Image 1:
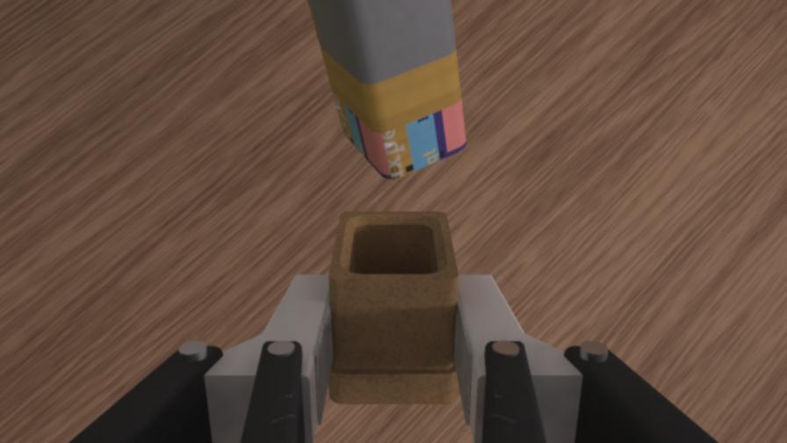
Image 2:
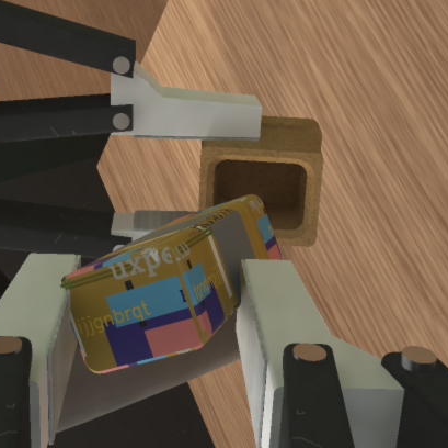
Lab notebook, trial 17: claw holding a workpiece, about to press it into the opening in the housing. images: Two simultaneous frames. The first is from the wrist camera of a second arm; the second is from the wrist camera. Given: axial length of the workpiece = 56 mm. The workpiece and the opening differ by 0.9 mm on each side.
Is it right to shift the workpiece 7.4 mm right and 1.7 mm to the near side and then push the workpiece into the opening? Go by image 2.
Not yet. Swing the workpiece's rear end 14° right and 10° to the far side, pivoting on its tip. Roll it 25° clockwise, as seen from its rear end. Then make that move, and slide it straight in.
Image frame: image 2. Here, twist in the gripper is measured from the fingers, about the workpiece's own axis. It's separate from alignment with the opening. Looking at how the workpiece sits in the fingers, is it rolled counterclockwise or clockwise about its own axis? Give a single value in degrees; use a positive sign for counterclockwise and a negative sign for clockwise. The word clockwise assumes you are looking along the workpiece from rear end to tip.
23
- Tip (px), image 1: (402, 139)
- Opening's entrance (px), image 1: (393, 241)
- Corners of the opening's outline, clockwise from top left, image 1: (354, 217), (432, 217), (439, 269), (347, 269)
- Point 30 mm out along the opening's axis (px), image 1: (393, 113)
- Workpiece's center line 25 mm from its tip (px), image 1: (378, 15)
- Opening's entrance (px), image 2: (258, 197)
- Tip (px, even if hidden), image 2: (226, 241)
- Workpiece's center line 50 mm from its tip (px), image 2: (144, 301)
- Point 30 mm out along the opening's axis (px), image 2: (258, 242)
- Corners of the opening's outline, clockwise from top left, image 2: (214, 160), (308, 166), (302, 233), (211, 227)
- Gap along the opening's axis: 26.7 mm
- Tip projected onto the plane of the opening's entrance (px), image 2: (231, 201)
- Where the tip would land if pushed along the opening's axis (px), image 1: (401, 257)
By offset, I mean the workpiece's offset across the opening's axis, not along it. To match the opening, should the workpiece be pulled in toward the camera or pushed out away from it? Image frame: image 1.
Pushed out
